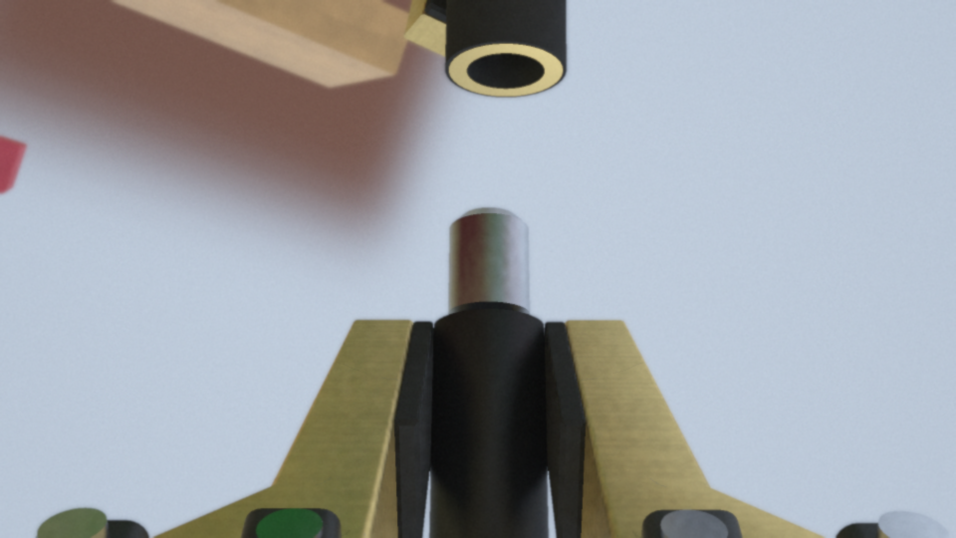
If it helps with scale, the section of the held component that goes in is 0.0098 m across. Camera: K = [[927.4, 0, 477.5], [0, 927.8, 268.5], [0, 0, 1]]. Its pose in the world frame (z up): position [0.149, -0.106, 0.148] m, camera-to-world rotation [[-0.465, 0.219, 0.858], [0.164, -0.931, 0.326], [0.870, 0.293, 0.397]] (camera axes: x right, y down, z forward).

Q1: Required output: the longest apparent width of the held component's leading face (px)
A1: 55 px

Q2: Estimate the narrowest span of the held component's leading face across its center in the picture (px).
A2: 22 px

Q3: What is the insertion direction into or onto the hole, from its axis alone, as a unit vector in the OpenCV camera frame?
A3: [0.02, -0.97, 0.26]

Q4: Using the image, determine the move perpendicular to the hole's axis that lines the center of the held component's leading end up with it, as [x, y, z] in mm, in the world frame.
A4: [-0.9, 0.3, 1.7]

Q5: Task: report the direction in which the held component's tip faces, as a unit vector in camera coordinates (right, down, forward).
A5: [0.00, -0.93, 0.36]

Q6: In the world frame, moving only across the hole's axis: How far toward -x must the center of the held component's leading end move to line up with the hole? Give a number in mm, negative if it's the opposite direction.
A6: 0.9

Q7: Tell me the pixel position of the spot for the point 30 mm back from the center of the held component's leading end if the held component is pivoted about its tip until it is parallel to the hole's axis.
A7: (485, 465)

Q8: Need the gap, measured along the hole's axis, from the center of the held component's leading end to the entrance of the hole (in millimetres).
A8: 20.1 mm

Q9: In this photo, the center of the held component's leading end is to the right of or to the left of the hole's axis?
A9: Left

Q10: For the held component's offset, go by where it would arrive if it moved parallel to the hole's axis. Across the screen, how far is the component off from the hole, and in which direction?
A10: 1.9 mm to the left

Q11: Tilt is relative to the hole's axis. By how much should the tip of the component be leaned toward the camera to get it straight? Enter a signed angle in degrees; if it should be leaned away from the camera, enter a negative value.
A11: 6°

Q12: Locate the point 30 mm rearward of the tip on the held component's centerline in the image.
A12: (488, 462)

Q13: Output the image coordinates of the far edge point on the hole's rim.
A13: (505, 88)

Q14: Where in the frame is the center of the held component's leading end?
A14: (488, 218)

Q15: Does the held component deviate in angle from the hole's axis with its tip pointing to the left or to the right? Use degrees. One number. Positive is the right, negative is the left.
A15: -1

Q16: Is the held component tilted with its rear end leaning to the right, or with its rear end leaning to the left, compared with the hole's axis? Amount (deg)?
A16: Right, 1°

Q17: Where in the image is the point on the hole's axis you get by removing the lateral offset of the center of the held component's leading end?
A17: (504, 218)

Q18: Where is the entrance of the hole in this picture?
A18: (505, 71)

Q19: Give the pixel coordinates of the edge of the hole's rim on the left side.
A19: (466, 71)

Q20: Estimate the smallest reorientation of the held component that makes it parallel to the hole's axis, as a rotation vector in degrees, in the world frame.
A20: [-2, 1, 6]

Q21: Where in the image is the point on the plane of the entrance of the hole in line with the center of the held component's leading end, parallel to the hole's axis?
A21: (490, 71)
